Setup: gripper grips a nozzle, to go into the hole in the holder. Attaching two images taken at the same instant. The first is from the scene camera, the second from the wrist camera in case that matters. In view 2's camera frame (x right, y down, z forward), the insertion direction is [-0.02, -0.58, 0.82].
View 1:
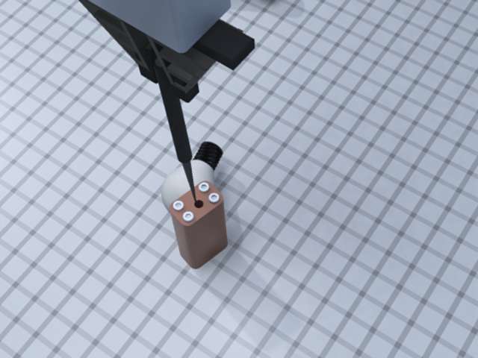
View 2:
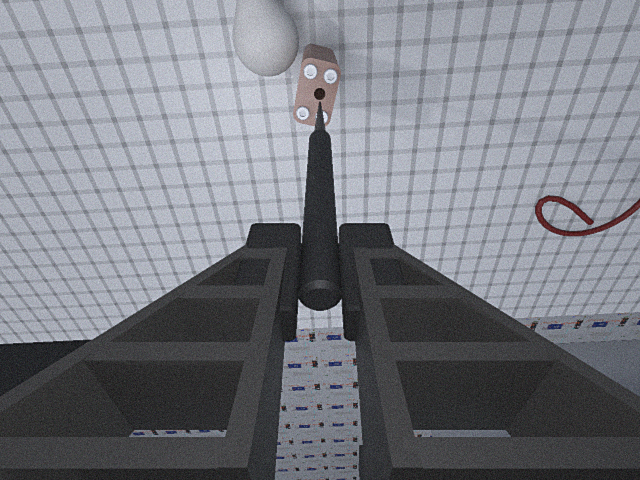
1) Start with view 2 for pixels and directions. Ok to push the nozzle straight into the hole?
Not yet. Move the nozzle 2.3 mm up in the image. Then guide it straight in.
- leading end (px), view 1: (195, 201)
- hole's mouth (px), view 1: (198, 204)
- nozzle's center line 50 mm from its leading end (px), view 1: (184, 154)
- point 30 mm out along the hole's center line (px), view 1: (194, 177)
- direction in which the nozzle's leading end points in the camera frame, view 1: [0.07, 0.51, 0.86]
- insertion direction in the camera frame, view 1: [0.03, 0.52, 0.85]
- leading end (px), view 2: (319, 102)
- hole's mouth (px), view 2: (319, 94)
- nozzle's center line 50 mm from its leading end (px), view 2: (319, 142)
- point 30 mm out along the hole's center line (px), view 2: (320, 110)
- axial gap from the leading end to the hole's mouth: 6.7 mm
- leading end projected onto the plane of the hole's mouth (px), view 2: (319, 99)
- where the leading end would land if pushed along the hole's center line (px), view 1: (196, 206)
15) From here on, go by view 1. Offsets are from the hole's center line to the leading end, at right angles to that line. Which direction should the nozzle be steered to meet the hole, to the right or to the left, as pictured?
It should be steered to the right.
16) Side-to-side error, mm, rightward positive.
-1.7 mm
